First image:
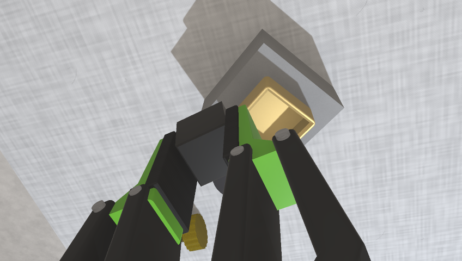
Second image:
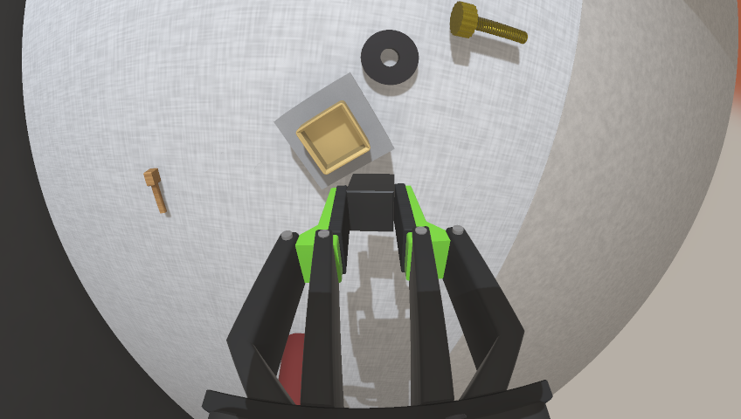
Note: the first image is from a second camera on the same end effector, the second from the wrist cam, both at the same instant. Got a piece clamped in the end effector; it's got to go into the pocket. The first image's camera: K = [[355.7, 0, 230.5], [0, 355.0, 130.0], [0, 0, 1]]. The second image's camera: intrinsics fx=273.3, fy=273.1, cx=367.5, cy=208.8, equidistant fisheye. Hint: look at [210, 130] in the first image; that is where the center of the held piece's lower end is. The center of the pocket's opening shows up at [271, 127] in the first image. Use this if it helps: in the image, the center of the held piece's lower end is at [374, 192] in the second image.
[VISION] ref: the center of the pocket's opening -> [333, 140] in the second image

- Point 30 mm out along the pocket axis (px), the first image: [274, 156]
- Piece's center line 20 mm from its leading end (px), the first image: [212, 151]
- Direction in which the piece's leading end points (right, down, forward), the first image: [-0.11, -0.44, 0.89]
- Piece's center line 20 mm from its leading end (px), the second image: [371, 208]
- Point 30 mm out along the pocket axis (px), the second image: [330, 154]
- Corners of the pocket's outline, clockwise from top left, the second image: [300, 133], [341, 107], [366, 147], [326, 170]
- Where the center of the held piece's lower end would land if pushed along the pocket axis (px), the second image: [370, 173]
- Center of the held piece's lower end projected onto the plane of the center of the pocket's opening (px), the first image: [215, 105]

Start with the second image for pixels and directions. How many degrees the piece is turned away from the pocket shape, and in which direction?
28° clockwise

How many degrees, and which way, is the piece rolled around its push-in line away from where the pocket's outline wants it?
28° clockwise.

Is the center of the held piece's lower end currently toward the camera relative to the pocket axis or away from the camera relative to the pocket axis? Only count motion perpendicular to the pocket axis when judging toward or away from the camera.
Away

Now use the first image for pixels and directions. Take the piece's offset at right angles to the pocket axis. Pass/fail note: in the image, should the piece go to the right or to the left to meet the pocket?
To the right

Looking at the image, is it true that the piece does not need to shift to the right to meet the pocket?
No
